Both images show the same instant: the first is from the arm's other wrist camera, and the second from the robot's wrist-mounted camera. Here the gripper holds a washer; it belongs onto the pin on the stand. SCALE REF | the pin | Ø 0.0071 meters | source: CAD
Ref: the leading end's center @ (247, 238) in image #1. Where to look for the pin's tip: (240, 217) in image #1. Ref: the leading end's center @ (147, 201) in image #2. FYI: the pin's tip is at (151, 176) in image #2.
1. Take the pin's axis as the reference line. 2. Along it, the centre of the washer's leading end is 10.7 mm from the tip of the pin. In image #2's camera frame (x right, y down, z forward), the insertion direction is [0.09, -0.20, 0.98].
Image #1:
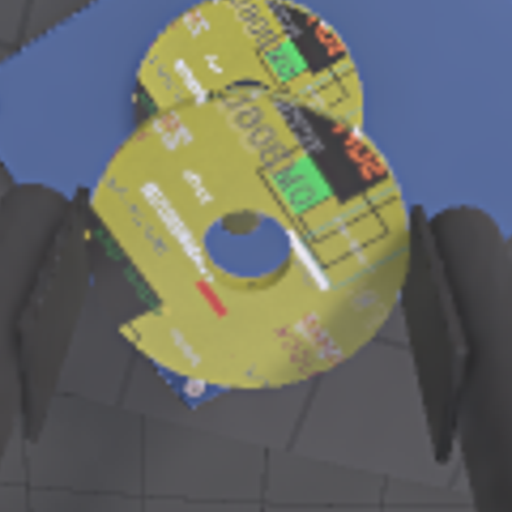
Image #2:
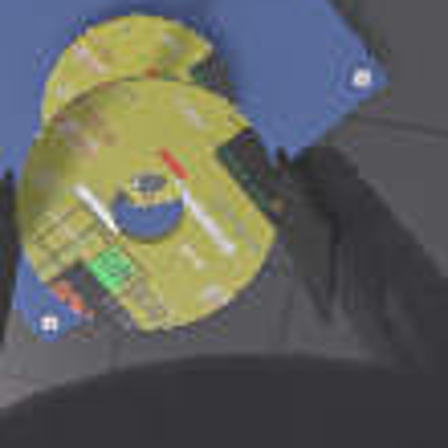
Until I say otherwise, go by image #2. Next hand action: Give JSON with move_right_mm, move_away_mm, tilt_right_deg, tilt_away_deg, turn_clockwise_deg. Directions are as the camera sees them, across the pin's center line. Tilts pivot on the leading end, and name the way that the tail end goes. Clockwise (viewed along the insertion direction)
{"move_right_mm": 1.6, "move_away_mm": -1.3, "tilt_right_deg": 0, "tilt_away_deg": 0, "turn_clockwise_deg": 0}
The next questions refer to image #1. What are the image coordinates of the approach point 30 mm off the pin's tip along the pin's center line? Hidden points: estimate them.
(233, 306)
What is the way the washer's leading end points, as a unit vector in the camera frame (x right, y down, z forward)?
[0.02, -0.30, 0.96]
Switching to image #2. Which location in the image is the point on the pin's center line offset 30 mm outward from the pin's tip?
(160, 227)
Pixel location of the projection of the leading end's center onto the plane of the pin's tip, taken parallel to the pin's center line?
(144, 184)
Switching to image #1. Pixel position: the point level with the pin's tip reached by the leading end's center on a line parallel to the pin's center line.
(249, 209)
